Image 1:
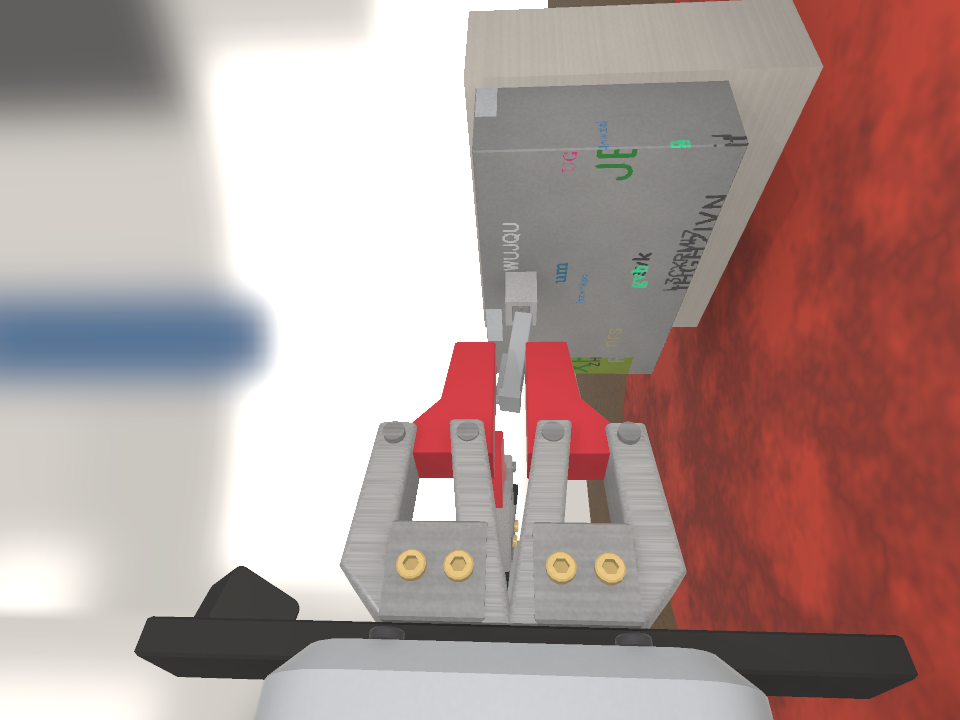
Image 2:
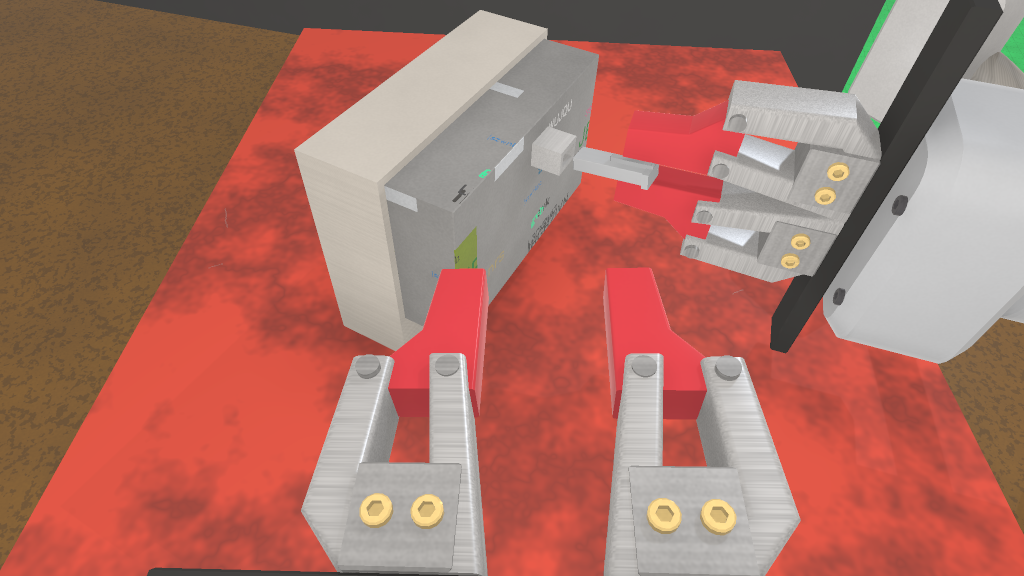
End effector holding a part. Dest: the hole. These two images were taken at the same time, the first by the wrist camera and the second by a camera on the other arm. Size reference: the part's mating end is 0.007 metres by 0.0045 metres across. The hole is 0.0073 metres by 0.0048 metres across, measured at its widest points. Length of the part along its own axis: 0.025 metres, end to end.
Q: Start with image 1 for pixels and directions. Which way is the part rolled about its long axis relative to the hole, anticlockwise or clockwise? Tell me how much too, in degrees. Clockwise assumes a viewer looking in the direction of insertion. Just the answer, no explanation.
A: 0.3° anticlockwise
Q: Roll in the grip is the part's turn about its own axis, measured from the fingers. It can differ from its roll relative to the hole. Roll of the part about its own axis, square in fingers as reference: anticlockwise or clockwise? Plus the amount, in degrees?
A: 0.5° anticlockwise
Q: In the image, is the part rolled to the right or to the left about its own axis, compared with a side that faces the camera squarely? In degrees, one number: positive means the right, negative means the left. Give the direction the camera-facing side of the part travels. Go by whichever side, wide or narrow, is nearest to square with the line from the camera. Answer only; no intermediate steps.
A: -5.1
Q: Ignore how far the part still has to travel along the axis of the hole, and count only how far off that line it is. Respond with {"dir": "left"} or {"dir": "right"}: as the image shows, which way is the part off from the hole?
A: {"dir": "right"}
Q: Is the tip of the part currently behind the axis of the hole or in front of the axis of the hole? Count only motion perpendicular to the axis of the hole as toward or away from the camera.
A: In front
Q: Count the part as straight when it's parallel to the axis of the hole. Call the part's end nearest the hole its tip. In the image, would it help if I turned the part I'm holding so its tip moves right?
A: No
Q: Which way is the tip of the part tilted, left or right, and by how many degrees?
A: Right, 8.6 degrees
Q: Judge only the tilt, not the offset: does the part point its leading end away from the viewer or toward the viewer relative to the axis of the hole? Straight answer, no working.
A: Toward
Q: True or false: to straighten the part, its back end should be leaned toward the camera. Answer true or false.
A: true
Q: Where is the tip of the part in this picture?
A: (523, 319)
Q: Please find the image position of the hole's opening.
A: (521, 314)
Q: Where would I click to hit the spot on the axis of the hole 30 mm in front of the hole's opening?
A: (521, 417)
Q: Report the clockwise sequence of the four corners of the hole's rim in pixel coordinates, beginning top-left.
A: (511, 305), (530, 305), (529, 321), (512, 321)
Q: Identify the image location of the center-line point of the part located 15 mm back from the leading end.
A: (515, 369)
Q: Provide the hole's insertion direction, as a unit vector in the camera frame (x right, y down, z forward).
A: [0.03, -0.86, 0.51]
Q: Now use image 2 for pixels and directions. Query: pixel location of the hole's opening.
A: (567, 155)
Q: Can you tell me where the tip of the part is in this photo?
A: (577, 157)
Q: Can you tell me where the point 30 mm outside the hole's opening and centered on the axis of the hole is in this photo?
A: (660, 187)
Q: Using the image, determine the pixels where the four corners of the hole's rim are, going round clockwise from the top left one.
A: (573, 143), (572, 156), (562, 168), (563, 155)
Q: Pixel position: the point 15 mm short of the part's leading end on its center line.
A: (622, 168)
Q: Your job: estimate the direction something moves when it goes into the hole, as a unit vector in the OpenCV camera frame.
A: [-0.88, -0.38, 0.30]
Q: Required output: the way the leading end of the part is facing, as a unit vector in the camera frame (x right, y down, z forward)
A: [-0.86, -0.30, 0.42]
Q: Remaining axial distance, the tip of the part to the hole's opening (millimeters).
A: 2.7 mm
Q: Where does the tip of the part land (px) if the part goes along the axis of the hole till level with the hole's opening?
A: (569, 155)
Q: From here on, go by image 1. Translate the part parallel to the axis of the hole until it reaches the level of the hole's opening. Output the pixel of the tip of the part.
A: (523, 310)
